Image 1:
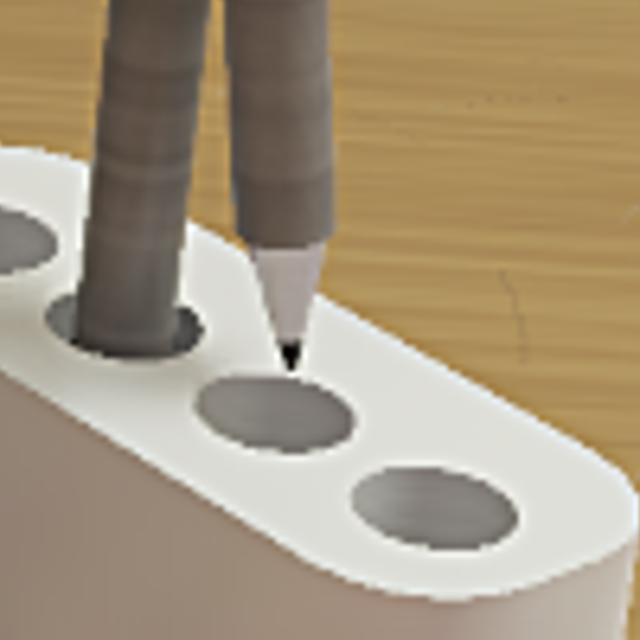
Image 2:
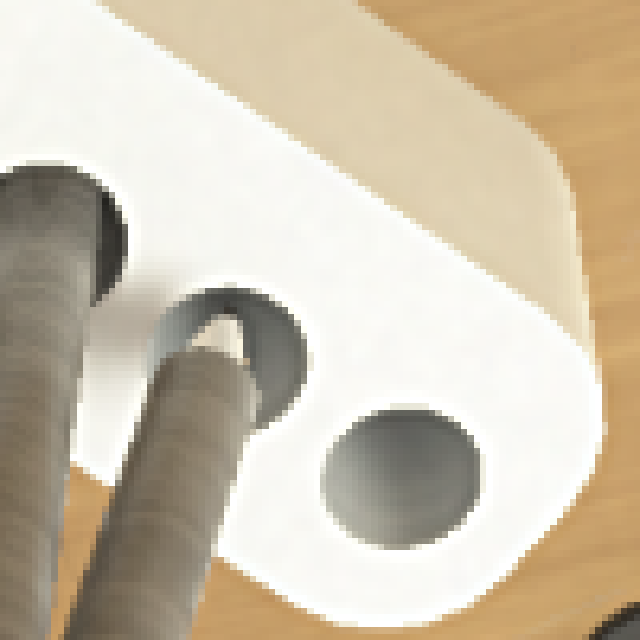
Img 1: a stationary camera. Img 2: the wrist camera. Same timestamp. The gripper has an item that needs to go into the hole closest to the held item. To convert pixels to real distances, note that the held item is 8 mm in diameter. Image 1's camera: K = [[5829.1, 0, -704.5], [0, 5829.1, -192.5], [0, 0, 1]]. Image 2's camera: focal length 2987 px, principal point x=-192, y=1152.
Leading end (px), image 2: x=231, y=309
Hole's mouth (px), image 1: x=275, y=412
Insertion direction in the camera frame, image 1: [-0.04, 0.92, 0.40]
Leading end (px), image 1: x=291, y=369
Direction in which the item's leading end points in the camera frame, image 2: [0.26, -0.69, 0.68]
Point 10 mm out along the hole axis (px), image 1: x=289, y=299
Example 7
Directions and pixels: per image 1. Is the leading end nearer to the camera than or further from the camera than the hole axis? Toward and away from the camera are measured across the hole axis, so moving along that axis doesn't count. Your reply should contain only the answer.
Further
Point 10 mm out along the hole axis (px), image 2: x=223, y=426
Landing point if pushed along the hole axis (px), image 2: x=231, y=301
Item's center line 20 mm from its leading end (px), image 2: x=186, y=449
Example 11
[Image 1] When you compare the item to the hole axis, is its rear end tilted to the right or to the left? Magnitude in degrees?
Left, 8°
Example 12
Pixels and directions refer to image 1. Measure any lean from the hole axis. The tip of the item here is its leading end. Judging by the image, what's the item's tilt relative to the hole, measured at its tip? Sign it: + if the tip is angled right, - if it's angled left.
8°
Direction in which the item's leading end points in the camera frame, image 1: [0.11, 0.91, 0.40]
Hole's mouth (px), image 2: x=226, y=363
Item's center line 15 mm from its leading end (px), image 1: x=284, y=200
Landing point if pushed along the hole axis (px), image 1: x=289, y=384
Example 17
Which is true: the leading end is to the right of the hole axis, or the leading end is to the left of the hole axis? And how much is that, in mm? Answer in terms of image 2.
Right, 0.2 mm
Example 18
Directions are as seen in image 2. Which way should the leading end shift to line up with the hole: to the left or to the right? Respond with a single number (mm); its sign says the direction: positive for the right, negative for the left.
-0.2
